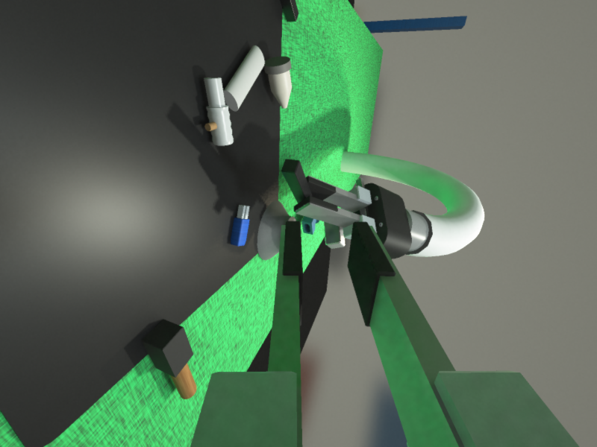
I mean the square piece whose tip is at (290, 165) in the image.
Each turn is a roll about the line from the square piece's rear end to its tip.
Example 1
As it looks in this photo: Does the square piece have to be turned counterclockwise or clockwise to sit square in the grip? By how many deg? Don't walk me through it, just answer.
19 degrees counterclockwise
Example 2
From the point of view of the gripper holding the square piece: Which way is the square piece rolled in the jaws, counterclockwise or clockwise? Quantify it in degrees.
19 degrees counterclockwise
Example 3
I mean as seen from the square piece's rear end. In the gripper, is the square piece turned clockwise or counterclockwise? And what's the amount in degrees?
19 degrees counterclockwise
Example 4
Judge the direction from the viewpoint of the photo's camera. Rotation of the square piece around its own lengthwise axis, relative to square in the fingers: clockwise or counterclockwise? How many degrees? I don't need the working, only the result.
19 degrees clockwise
